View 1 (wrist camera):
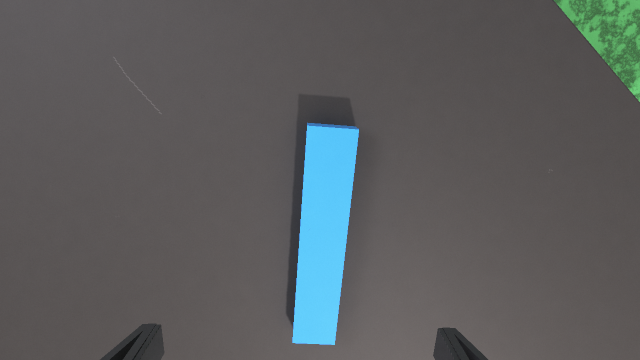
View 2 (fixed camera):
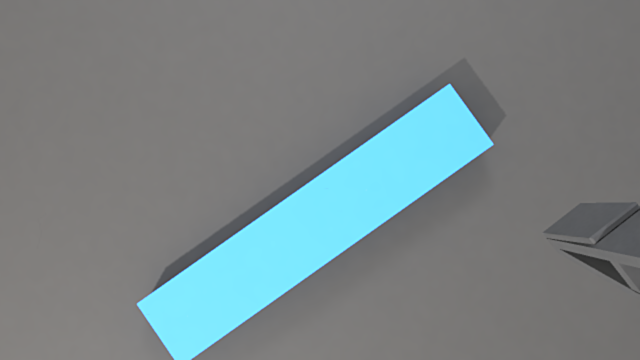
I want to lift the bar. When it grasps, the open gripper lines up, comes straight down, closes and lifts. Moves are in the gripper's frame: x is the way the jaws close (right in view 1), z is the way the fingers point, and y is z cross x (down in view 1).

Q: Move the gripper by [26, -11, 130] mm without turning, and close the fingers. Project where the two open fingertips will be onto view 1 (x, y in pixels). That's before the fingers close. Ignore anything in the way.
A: [290, 171] and [402, 175]

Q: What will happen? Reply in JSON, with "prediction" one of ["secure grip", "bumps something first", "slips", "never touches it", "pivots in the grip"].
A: {"prediction": "secure grip"}

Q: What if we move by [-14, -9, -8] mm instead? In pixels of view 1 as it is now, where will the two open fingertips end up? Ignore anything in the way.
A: [83, 333] and [396, 337]

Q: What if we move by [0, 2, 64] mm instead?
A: [225, 234] and [382, 238]
